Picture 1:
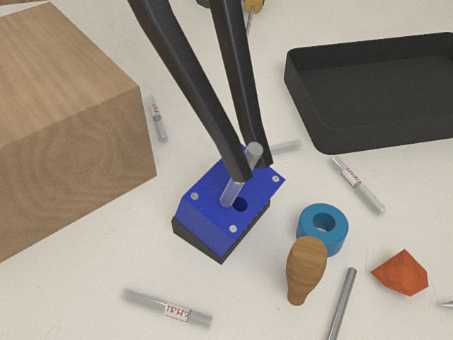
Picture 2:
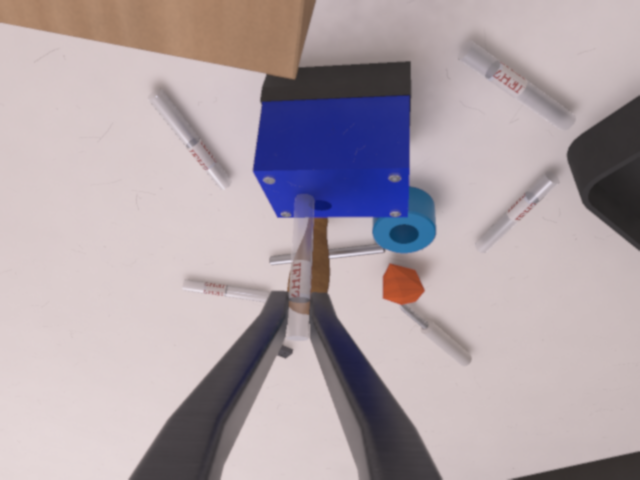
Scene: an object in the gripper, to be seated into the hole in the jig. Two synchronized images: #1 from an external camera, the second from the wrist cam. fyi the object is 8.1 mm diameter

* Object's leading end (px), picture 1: [225, 202]
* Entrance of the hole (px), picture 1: [239, 204]
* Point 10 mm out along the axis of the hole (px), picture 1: [244, 197]
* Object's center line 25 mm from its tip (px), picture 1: [236, 182]
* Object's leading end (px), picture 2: [304, 198]
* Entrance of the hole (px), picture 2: [320, 205]
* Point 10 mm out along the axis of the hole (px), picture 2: [318, 226]
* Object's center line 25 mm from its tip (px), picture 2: [301, 253]
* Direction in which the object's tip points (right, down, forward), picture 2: [0.03, -0.91, 0.41]
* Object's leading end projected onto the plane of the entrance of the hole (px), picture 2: [304, 197]
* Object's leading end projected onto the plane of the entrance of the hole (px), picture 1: [225, 202]

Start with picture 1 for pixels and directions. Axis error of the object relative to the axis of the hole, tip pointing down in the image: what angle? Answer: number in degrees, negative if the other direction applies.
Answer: +3

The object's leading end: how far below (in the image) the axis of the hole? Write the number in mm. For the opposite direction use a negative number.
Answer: 0

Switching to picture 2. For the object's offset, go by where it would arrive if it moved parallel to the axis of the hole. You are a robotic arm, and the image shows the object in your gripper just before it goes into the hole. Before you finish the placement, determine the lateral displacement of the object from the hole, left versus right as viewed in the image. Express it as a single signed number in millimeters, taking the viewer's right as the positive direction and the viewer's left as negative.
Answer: -7 mm

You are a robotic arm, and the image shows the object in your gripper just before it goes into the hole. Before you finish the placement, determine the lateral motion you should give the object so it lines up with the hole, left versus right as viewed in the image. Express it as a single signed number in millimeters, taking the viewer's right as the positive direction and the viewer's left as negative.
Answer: +7 mm
